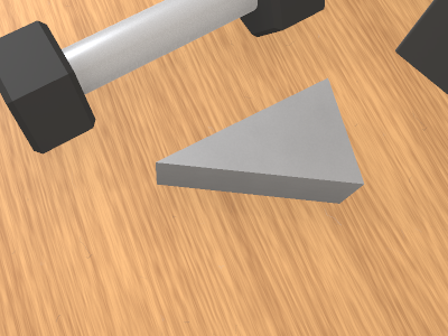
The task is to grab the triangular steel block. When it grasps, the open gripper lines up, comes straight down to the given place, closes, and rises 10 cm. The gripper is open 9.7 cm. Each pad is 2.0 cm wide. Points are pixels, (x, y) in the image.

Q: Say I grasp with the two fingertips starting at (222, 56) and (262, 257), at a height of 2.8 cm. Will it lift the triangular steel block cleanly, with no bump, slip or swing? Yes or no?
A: Yes
